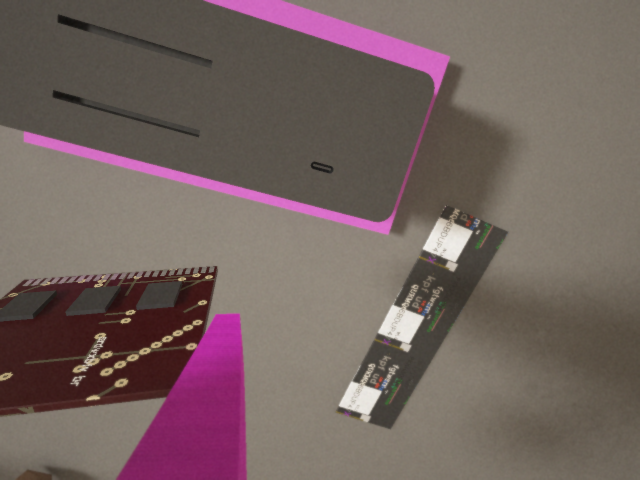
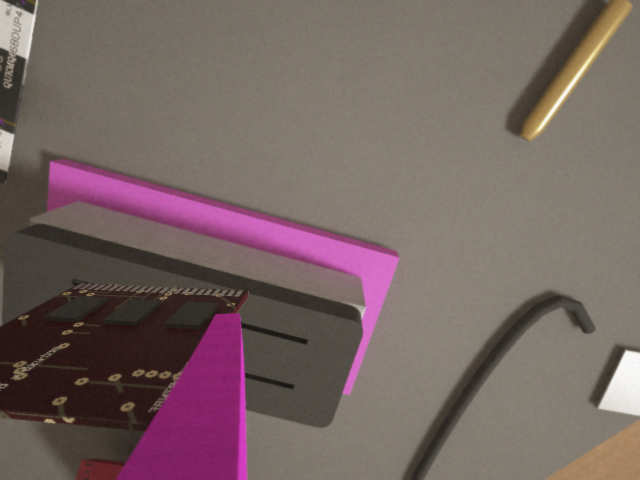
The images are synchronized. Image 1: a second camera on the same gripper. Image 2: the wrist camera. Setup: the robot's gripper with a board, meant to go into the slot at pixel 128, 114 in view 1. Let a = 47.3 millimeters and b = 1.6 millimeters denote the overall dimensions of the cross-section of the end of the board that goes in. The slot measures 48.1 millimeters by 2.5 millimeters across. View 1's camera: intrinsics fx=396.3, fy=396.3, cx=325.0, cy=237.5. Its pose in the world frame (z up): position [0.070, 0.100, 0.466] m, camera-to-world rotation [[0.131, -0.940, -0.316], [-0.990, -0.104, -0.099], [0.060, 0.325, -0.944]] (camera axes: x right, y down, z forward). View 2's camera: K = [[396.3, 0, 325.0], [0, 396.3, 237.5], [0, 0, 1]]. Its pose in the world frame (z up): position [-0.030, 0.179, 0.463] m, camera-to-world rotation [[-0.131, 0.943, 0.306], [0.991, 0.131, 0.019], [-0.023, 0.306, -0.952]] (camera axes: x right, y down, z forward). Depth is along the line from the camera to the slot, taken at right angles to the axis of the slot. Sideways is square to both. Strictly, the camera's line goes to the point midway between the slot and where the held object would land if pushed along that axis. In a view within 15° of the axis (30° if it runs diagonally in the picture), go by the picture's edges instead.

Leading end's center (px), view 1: [124, 275]
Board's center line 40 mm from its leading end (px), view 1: [52, 377]
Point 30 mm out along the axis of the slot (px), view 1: [81, 117]
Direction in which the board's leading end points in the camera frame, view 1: [-0.16, -0.35, 0.92]
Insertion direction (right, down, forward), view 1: [-0.06, -0.33, 0.94]
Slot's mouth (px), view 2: [250, 327]
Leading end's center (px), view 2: [162, 289]
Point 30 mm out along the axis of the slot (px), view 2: [232, 374]
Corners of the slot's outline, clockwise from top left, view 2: [192, 309], [308, 339], [306, 344], [191, 315]
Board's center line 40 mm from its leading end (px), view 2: [41, 384]
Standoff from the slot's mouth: 46 mm
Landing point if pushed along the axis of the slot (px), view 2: [213, 236]
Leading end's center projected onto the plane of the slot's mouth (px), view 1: [176, 223]
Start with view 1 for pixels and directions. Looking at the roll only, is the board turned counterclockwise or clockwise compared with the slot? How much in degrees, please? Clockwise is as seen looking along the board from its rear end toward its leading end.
Counterclockwise, 16°
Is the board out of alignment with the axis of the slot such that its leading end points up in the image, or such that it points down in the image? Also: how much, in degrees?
Up, 4°
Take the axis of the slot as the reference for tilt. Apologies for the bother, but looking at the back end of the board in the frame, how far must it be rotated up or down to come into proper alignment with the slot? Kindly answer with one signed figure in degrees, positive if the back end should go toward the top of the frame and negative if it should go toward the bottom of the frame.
+4°
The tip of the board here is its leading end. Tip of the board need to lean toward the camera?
Yes
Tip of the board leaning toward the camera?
No
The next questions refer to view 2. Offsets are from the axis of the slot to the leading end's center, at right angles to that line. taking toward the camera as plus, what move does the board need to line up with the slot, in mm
-27 mm
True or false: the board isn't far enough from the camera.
True
